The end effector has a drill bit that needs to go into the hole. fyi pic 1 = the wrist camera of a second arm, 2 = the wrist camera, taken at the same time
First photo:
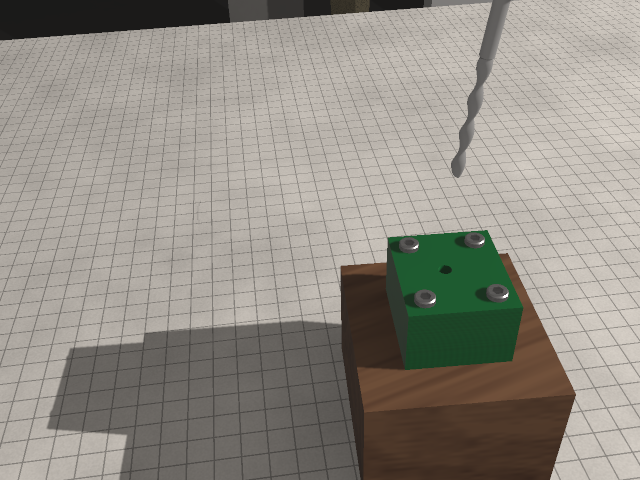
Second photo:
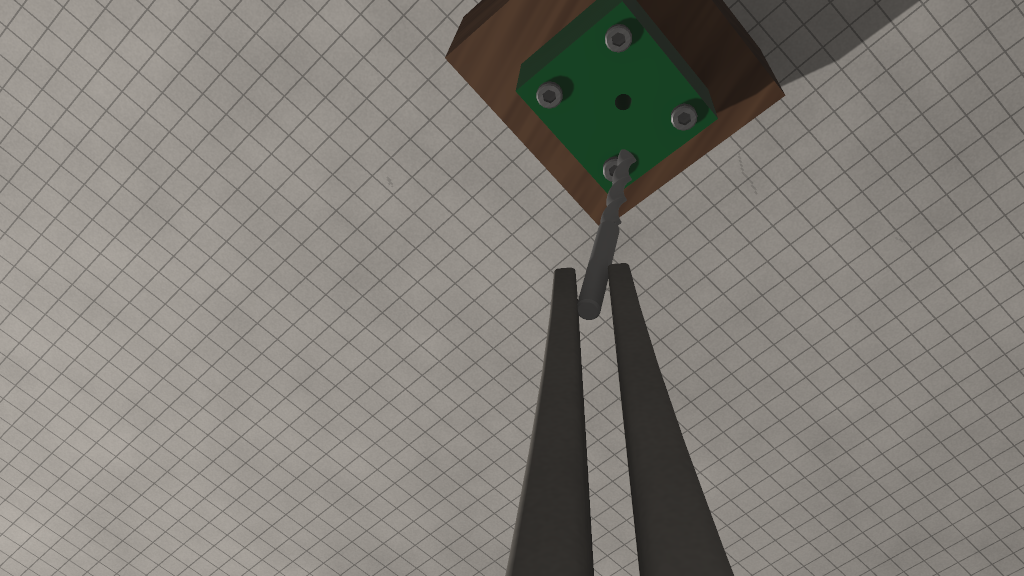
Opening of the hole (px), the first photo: [445, 269]
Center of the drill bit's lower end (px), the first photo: [455, 173]
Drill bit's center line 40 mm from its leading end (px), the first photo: [495, 24]
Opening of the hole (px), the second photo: [623, 102]
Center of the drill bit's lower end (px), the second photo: [627, 155]
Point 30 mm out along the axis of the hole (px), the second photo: [627, 151]
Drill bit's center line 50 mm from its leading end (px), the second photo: [595, 281]
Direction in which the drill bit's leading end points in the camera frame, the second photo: [0.20, -0.50, 0.84]
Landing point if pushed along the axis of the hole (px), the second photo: [623, 102]
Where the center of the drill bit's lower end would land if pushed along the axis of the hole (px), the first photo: [445, 269]

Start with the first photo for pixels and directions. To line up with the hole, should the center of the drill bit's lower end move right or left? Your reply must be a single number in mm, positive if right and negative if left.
0

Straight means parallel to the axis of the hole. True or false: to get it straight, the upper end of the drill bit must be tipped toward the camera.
False

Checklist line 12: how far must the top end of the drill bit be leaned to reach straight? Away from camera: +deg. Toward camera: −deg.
2°

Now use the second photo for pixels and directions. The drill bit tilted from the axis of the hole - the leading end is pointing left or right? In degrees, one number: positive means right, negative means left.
8

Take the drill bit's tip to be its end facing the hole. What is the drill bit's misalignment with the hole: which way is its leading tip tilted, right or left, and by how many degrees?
Right, 8 degrees
